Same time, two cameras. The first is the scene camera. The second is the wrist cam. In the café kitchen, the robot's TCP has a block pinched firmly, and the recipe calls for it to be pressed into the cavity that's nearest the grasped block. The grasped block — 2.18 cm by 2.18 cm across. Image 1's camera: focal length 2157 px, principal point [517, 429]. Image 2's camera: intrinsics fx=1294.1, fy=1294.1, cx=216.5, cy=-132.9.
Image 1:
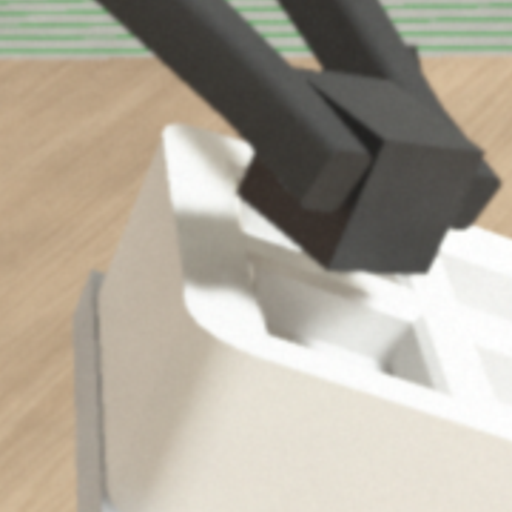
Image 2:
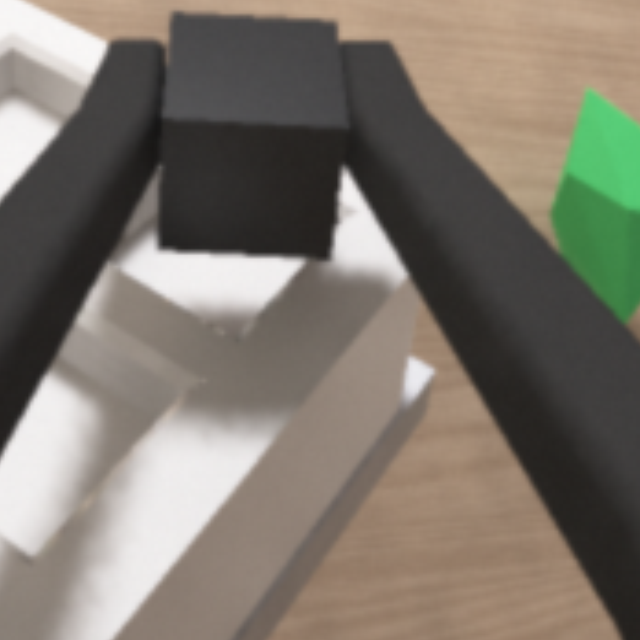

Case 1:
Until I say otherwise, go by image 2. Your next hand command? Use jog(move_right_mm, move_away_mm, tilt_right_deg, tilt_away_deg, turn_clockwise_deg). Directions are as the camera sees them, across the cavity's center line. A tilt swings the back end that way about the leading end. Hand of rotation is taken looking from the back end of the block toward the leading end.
jog(-4.1, 6.0, 0, 0, 35)
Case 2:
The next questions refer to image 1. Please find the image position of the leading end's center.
[332, 236]
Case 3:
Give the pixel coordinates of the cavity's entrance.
[347, 322]
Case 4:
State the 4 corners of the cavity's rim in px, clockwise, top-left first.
[256, 256], [415, 312], [442, 390], [271, 332]
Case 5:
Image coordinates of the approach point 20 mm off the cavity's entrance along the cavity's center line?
[401, 204]
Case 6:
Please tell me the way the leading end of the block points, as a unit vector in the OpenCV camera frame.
[-0.42, 0.83, 0.36]
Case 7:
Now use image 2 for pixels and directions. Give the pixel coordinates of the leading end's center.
[244, 195]
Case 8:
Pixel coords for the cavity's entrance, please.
[211, 222]
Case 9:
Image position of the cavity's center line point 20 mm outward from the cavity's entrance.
[219, 108]
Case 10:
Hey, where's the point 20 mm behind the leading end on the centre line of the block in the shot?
[254, 72]
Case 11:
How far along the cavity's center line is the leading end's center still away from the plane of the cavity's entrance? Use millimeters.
10.9 mm
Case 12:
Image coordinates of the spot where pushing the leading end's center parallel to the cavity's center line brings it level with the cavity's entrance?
[238, 256]
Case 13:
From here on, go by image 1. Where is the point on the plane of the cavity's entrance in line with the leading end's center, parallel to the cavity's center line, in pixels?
[304, 299]
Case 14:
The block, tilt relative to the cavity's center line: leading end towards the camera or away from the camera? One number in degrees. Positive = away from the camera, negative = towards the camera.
0
